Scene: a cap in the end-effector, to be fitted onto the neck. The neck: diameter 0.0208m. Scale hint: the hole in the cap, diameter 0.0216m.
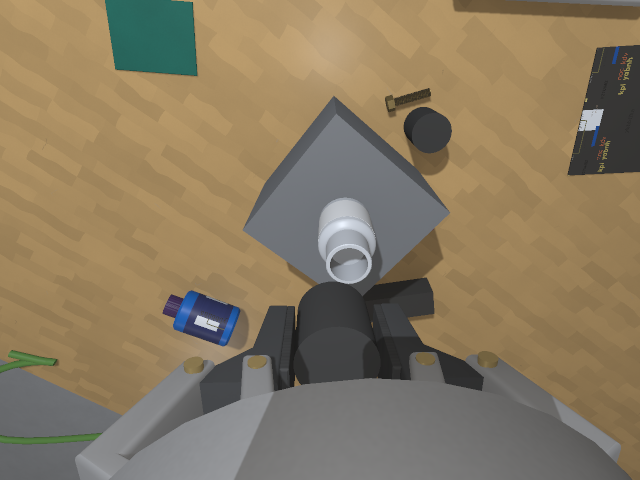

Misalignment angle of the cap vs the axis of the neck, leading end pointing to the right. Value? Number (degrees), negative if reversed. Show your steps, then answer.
Leading end at (332, 312)
30 mm back along its center line: (336, 364)
If it were straight, that would be at (333, 374)
The difference has a component of 4.4 px to the right
At about 3.39 px/mm, that's 4.4 / 3.39 = 1.3 mm
Its tail end leans asin(1.3 / 30) = 2° that way, so its leading end points to the left
Answer: -2
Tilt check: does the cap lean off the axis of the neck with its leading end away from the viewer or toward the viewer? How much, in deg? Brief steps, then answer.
If it were straight, the cap would be seen about 37° from end-on
It's seen about 30° from end-on
Its tail end leans 37 - 30 = 7° toward the viewer, so its leading end points away from the viewer
Answer: 7 degrees away
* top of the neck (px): (348, 264)
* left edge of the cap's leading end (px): (297, 315)
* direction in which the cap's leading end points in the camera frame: [-0.02, -0.32, 0.95]
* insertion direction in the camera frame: [0.02, -0.44, 0.90]
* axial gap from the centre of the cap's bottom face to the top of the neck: 34.7 mm
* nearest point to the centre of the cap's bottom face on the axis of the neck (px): (353, 312)
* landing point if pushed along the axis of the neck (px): (331, 265)
